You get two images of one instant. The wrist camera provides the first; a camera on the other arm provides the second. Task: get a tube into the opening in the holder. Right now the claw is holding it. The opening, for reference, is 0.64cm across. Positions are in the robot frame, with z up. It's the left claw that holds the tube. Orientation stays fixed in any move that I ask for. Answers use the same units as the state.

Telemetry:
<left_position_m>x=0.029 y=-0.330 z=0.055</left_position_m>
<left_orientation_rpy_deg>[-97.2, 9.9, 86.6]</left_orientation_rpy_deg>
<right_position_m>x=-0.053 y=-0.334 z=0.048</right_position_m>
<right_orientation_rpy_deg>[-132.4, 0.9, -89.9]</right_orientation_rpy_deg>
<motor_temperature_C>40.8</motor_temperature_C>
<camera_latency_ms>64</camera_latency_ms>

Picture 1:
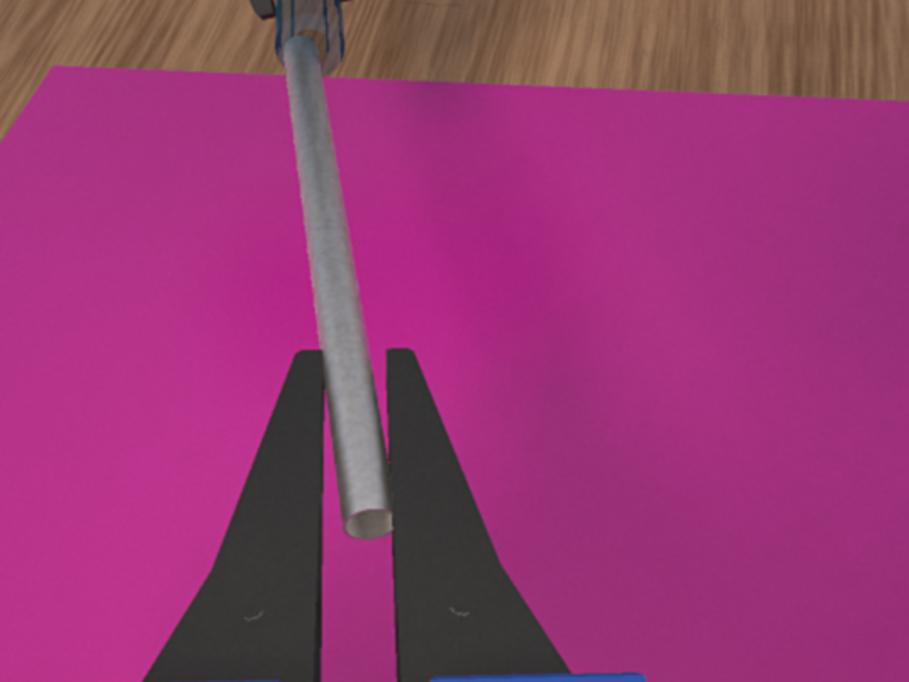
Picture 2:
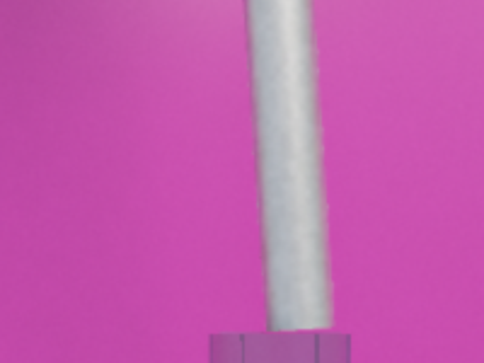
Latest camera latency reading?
64 ms
